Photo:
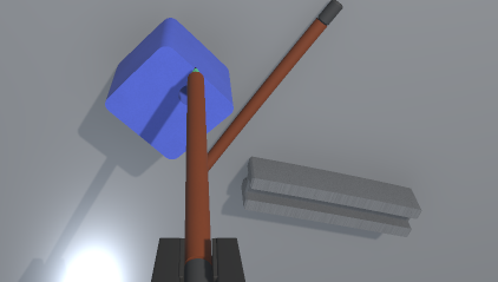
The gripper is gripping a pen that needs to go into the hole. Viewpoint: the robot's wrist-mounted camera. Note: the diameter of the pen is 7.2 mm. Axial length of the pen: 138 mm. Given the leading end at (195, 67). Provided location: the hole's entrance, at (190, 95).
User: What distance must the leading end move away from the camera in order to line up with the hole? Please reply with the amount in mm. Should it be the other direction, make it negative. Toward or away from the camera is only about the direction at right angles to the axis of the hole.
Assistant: 15.4
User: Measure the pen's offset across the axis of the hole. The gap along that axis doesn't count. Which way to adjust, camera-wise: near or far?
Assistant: Far.
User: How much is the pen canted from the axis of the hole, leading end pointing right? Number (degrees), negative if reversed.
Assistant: -0.5
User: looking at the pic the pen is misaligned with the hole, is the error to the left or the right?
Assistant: to the right
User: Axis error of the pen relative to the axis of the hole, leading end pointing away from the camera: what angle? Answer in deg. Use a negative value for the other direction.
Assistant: -1.0
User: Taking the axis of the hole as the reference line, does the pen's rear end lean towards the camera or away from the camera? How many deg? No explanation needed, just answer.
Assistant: 1.0° away
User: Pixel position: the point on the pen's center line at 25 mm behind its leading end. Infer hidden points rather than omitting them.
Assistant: (195, 92)
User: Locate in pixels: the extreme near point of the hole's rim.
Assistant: (190, 84)
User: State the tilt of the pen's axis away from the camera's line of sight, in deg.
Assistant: 23.8
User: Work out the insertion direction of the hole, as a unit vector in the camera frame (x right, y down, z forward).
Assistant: [0.00, -0.70, 0.71]
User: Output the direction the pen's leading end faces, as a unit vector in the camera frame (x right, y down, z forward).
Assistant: [-0.01, -0.71, 0.70]
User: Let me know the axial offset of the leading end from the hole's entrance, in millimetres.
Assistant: 3.1
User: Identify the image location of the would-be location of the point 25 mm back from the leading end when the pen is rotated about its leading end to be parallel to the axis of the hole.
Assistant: (195, 91)
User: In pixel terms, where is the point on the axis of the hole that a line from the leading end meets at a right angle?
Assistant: (190, 98)
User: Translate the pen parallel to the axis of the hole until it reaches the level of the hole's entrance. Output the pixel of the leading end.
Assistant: (195, 65)
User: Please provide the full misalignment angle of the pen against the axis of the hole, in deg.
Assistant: 1.1
